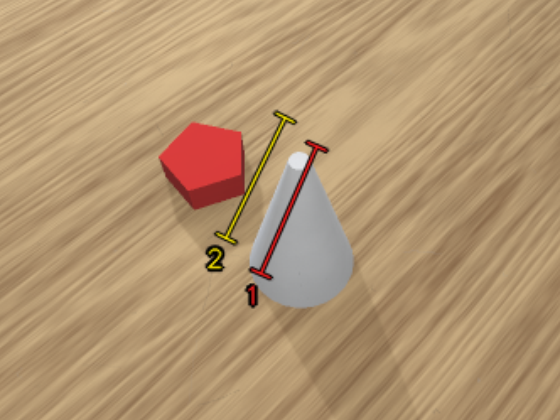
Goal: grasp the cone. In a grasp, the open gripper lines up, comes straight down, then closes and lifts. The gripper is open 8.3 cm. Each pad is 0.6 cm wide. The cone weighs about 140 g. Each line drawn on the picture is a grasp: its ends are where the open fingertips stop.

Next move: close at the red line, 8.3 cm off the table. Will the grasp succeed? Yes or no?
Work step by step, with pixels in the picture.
Open fingertips: (260, 273) and (316, 146)
Way in: clear.
The fingers overlap it by 2.3 cm from their tips.
Width at the pads: 2.2 cm
Once gripped, the pads press on it about 15° from head-on.
Weight: about 140 g
Center of mass: (301, 235), 0.1 cm horizontally from the middle of where it's gripped
The pads can hold that.
Answer: Yes
